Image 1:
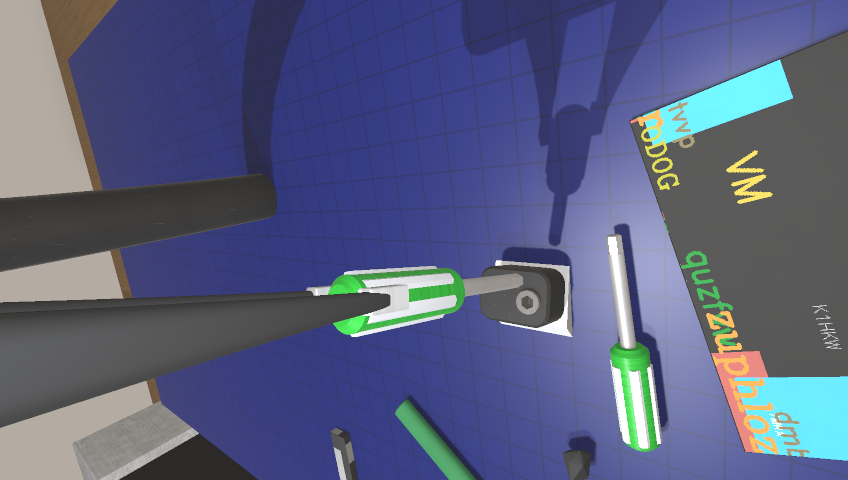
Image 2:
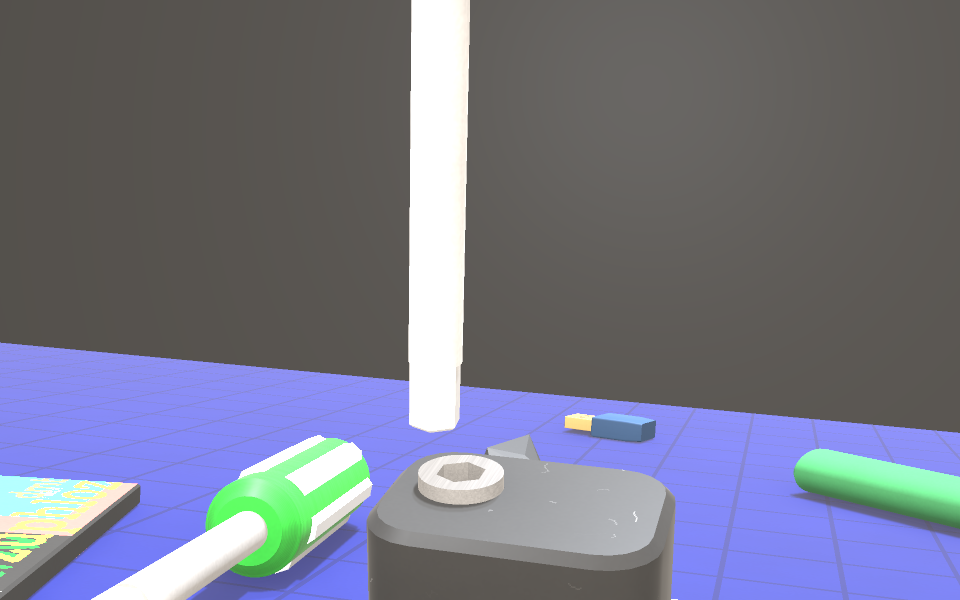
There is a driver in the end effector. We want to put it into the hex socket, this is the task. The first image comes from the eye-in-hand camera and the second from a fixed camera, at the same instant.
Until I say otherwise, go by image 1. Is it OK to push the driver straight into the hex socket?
No. Roll the driver 6° clockwise, as seen from its rear end. Move the driver 13.3 mm toward the bottom of the picture and 4.3 mm away from the viewer. Then guide it straight in.
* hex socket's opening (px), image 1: (527, 302)
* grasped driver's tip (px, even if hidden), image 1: (517, 280)
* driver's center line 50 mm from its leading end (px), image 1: (468, 287)
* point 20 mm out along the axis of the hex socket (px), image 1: (511, 306)
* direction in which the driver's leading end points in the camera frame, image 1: [0.65, 0.02, 0.76]
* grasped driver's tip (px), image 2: (434, 424)
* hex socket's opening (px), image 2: (461, 471)
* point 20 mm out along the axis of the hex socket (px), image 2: (460, 355)
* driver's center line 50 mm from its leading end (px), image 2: (439, 86)
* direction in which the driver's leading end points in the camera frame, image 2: [-0.03, 0.96, 0.28]
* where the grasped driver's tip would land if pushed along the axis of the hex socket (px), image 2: (435, 508)
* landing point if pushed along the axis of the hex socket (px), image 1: (528, 278)

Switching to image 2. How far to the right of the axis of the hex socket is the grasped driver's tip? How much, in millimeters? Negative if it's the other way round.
-4.1

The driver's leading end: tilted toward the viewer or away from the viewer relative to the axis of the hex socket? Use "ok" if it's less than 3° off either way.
ok
